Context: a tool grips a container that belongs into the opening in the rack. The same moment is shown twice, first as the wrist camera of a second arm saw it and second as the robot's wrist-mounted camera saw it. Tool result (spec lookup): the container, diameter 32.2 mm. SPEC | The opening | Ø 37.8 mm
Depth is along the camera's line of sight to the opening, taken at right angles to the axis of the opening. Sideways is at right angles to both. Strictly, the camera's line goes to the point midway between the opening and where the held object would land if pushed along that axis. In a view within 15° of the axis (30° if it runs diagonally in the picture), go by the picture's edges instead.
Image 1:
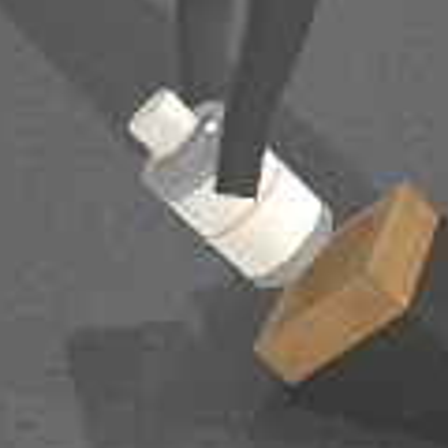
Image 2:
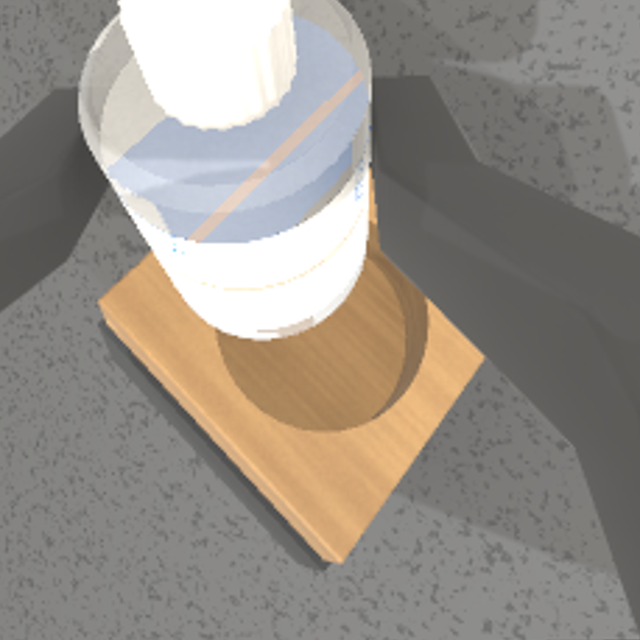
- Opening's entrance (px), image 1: (333,258)
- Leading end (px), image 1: (298,251)
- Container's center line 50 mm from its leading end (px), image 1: (183,143)
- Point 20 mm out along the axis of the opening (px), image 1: (290,215)
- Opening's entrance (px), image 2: (323,310)
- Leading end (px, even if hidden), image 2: (269,240)
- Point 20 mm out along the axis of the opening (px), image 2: (343,278)
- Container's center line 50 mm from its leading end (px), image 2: (225,76)
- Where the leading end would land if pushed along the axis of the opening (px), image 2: (263,262)
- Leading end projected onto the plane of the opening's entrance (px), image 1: (325,278)
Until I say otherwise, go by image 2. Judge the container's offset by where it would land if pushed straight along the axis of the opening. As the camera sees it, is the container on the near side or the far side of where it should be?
the far side
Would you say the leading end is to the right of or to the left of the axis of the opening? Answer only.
Left
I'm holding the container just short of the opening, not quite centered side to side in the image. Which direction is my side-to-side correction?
Rightward.
